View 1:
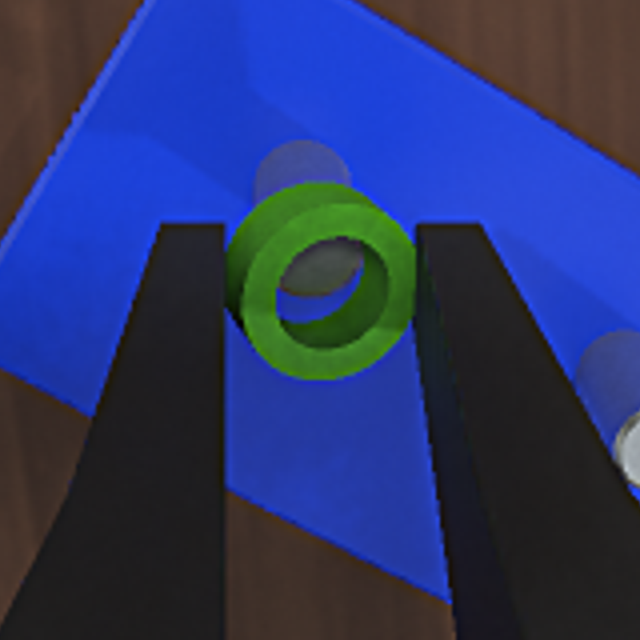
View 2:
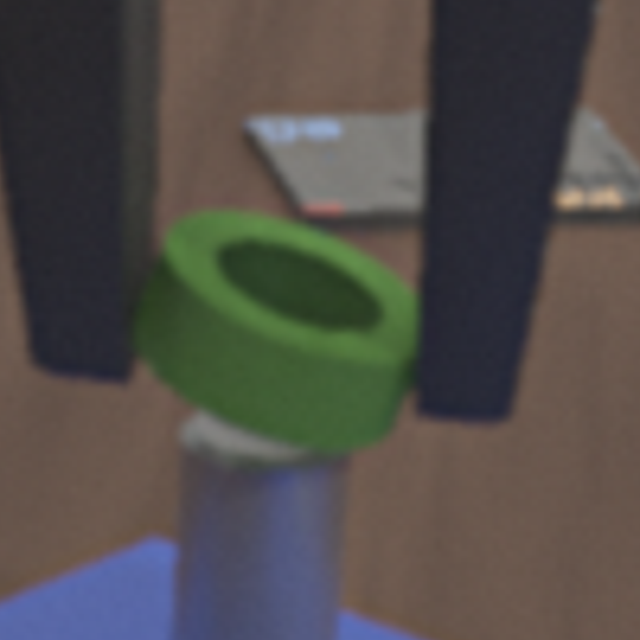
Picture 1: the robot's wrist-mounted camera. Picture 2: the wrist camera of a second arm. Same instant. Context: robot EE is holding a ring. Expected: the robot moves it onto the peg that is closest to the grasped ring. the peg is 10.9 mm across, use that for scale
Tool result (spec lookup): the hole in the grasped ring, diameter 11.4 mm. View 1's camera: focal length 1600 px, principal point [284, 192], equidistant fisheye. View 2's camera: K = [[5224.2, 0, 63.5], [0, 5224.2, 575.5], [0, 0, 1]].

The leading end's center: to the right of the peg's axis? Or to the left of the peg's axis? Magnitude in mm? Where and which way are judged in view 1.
left, 0.5 mm
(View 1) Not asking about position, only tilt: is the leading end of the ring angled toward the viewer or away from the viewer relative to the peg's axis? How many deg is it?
toward, 4.4°
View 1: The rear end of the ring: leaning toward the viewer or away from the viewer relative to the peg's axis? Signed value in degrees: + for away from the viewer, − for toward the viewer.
4.4
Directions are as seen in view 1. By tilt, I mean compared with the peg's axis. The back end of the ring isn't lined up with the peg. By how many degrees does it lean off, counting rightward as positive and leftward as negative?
+16.6°
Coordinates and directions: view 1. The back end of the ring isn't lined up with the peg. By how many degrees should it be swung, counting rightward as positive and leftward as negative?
-16.6°
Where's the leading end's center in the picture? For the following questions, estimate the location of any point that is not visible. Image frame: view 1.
[308, 267]
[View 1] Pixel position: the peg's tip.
[311, 250]
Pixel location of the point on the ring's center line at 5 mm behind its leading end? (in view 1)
[326, 286]
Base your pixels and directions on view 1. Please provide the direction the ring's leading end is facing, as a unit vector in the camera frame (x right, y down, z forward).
[-0.32, -0.32, 0.89]
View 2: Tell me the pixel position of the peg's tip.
[267, 427]
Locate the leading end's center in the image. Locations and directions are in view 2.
[262, 377]
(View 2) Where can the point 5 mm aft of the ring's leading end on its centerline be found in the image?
[290, 310]
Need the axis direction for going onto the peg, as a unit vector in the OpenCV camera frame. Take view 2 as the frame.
[-0.04, 0.91, 0.41]
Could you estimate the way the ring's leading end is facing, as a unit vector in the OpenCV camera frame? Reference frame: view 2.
[-0.33, 0.83, 0.46]
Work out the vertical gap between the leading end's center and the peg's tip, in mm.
3.6 mm
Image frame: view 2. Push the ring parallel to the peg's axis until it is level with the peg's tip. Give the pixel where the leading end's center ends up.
[259, 430]
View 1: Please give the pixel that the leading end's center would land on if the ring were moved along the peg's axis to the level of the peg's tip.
[306, 255]
